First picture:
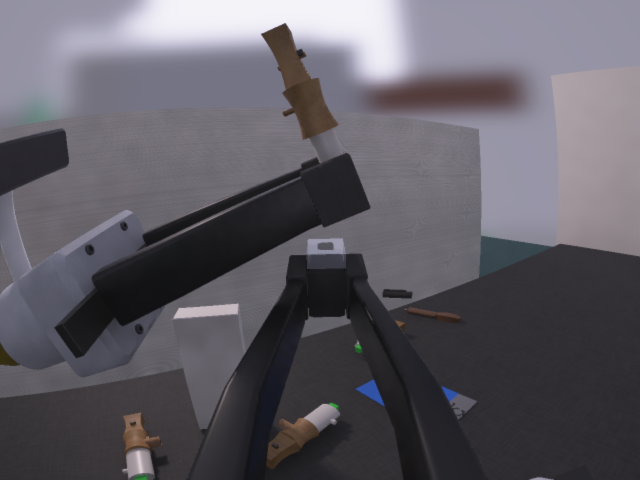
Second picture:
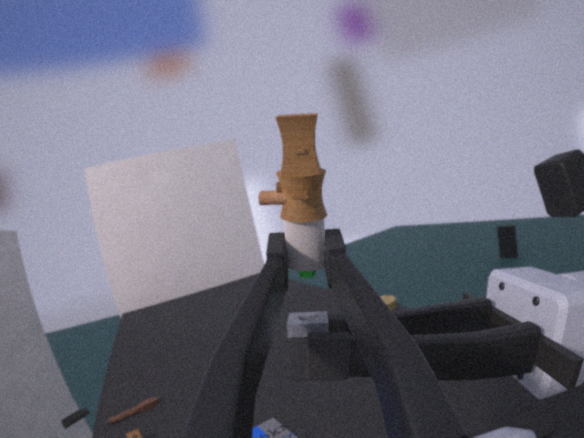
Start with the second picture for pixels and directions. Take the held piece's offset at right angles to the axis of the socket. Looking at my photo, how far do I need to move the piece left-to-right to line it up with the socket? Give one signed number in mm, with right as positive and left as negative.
-1 mm
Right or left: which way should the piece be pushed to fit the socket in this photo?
It should be pushed to the left.
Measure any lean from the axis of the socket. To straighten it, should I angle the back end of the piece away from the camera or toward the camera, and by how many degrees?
Away from the camera, 21 degrees
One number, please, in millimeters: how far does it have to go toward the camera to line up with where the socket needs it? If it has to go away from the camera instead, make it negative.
+11 mm
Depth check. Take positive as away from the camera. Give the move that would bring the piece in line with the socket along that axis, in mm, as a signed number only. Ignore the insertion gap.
-11
